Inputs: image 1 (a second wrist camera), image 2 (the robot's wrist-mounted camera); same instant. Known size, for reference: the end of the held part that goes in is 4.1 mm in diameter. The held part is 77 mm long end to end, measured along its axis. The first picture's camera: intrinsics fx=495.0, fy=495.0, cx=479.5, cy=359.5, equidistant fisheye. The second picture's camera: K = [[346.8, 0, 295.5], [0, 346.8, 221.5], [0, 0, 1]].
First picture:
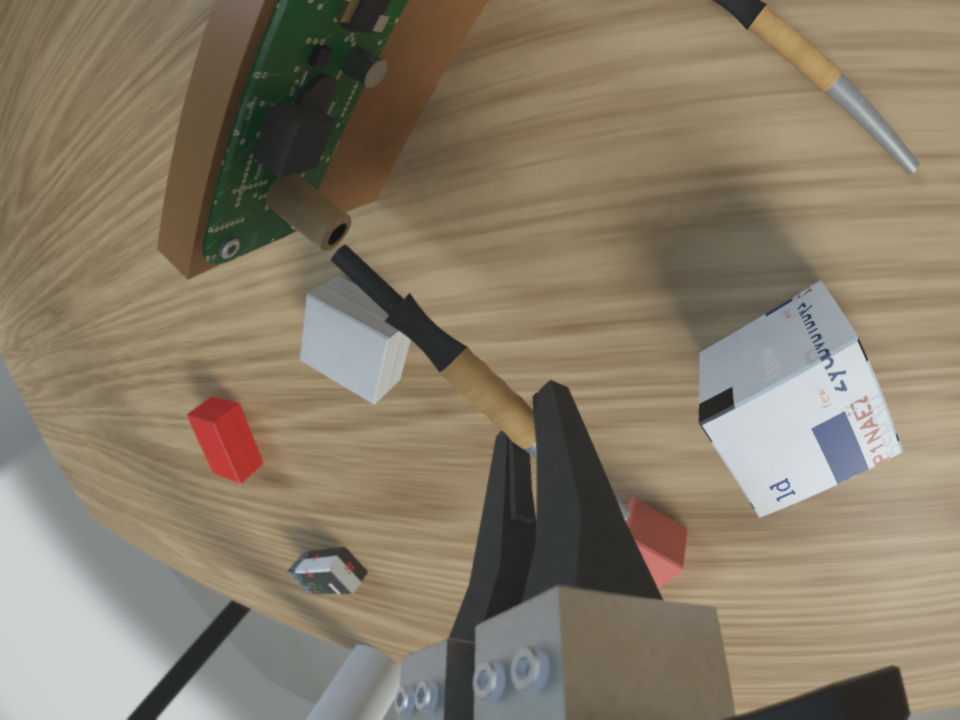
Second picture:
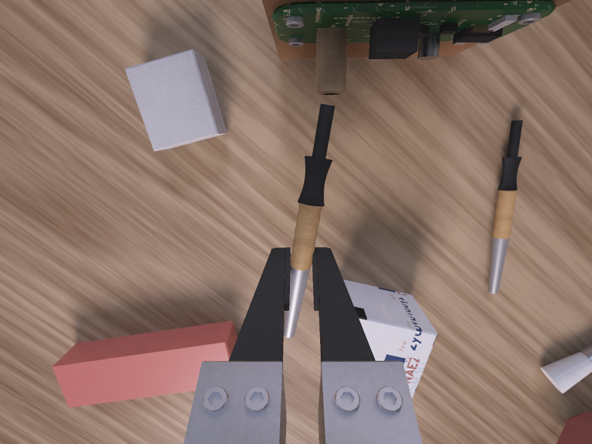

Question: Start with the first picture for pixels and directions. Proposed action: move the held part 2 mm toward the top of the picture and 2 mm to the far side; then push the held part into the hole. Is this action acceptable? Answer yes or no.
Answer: No. Swing the held part's rear end 4.5 deg toward the top of the picture and 9.2 deg to the near side, pivoting on its tip. Then make that move, and guide it straight in.
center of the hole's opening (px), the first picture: [337, 234]
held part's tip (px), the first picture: [338, 252]
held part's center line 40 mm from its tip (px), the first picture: [496, 400]
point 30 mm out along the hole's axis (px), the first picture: [462, 333]
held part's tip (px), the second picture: [327, 104]
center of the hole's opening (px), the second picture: [331, 94]
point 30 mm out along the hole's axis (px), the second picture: [329, 198]
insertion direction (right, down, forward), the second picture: [-0.01, -0.96, -0.26]
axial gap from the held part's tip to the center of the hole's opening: 3 mm
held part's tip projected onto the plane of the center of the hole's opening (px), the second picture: [327, 93]
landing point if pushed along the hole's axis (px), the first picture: [326, 242]
